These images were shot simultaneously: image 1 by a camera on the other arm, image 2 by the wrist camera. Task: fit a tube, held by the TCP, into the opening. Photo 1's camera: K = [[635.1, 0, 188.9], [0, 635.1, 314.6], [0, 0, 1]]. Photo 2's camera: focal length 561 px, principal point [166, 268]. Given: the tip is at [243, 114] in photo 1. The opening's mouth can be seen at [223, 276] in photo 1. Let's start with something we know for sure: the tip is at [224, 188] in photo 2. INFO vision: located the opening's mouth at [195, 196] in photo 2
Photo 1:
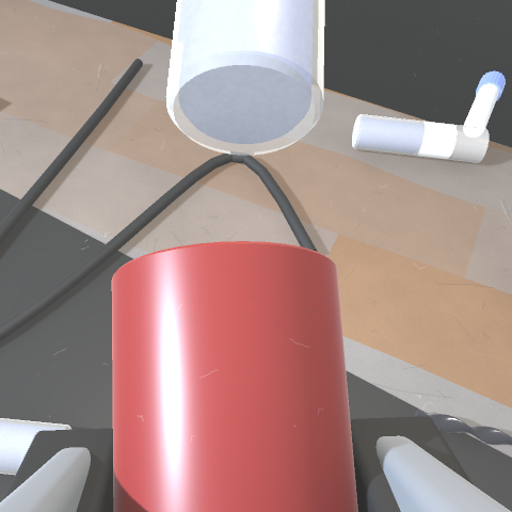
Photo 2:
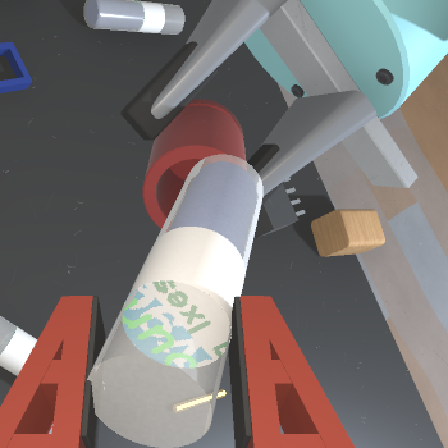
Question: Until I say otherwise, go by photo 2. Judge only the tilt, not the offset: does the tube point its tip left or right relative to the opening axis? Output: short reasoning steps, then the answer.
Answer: Tip at [224, 188]
50 mm back along its center line: [172, 334]
If it were straight, that would be at [228, 339]
The difference has a component of 55.5 px left
At about 6.62 px/mm, that's 55.5 / 6.62 = 8.4 mm
Its rear end leans asin(8.4 / 50) = 10° that way, so its tip points right
So: right

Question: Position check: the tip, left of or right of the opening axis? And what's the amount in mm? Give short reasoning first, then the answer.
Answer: Tip at [224, 188], opening at [195, 196]
Gap along the axis ≈ 15.1 mm
Pushed straight in, it lands at [224, 161]
Its miss has a component of 27.8 px right
Scale that way ≈ 4.0 px/mm
Offset = 27.8 / 4.0 = 7.0 mm
So: 7.0 mm right

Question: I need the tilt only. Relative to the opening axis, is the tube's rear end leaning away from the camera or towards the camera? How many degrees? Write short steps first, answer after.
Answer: If it were straight, the tube would be seen about 27° from end-on
It's seen about 28° from end-on
Its rear end leans 28 - 27 = 1° away from the camera, so its tip points towards the camera
So: 1° away

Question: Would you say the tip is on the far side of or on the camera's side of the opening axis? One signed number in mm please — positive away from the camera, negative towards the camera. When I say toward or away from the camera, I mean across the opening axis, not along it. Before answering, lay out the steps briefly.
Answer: Photo 2: tip at [224, 188], opening at [195, 196]
Photo 1: tip at [243, 114], opening at [223, 276]
Let g be the gap along the axis, d the offset away from photo 2's camera, and s the offset to the right in photo 2
s ≈ 7.0 mm
In photo 2 it looks -2.1 mm out along the axis: 0.46 g + 0.89 d - 0.05 s = -2.1
In photo 1 it looks 17.7 mm out along the axis: 0.96 g - 0.17 d + 0.21 s = 17.7
Solving: g = 15.2 mm, d = -9.8 mm
So: -9.8

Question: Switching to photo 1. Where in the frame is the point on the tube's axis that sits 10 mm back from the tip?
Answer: [247, 42]

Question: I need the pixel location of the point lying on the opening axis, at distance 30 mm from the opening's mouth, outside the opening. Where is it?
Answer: [213, 60]

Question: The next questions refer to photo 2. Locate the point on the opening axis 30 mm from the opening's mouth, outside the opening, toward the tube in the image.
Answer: [190, 261]

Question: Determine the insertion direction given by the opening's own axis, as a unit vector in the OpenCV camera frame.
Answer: [0.08, -0.57, 0.82]

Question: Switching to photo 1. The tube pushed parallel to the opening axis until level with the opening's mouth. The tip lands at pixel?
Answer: [250, 245]

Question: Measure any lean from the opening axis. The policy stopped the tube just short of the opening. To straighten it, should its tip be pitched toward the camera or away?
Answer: Its tip should be pitched away from the camera.

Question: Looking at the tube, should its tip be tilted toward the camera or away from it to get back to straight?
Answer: away
